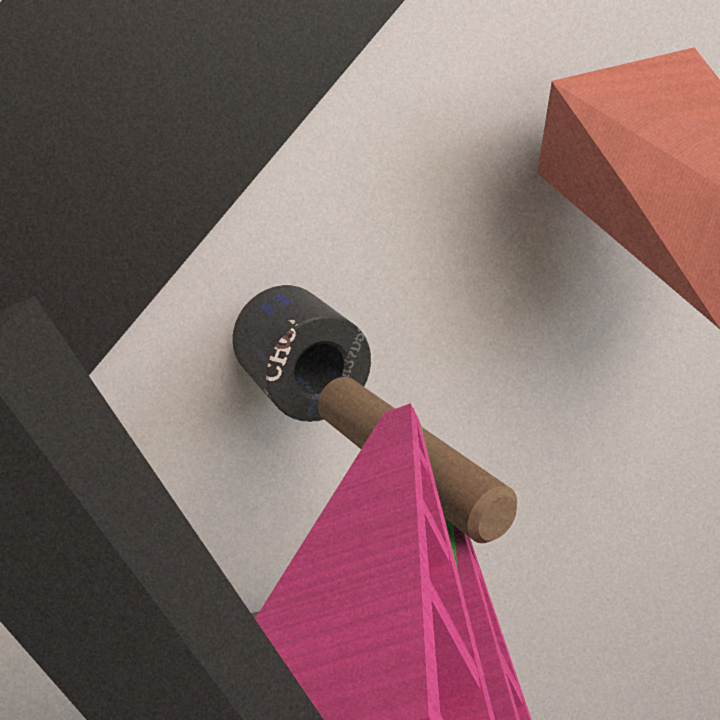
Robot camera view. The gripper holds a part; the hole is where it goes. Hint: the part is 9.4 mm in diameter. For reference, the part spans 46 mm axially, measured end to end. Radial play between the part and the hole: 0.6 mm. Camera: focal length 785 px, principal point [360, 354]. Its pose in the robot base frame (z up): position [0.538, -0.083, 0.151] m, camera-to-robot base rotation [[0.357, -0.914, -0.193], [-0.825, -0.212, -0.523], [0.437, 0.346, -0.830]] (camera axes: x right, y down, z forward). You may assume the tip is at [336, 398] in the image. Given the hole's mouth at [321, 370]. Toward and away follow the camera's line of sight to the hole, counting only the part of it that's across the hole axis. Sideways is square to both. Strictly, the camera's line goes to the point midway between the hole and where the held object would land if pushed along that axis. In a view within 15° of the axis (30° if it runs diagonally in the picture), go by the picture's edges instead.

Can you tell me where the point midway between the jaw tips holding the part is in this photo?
[421, 455]

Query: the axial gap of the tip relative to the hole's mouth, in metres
0.0064 m

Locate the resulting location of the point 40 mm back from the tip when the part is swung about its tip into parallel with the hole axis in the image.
[448, 504]

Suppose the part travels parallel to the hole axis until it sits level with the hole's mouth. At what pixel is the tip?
[323, 385]

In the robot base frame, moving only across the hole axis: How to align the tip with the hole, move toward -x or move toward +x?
+x

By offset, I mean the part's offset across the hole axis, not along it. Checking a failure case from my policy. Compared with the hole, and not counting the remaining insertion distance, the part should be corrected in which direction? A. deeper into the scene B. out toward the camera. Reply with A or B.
B

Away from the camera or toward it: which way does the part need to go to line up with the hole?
toward

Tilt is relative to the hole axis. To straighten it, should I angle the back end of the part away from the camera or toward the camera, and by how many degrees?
Toward the camera, 4 degrees

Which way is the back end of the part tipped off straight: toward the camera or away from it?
The back end is tipped away from the camera.

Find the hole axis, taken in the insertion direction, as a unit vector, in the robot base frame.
[0.00, 0.00, -1.00]

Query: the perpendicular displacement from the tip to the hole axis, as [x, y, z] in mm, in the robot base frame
[2.8, 1.6, 0.0]

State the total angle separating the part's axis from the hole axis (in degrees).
6°

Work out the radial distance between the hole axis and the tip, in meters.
0.0032 m
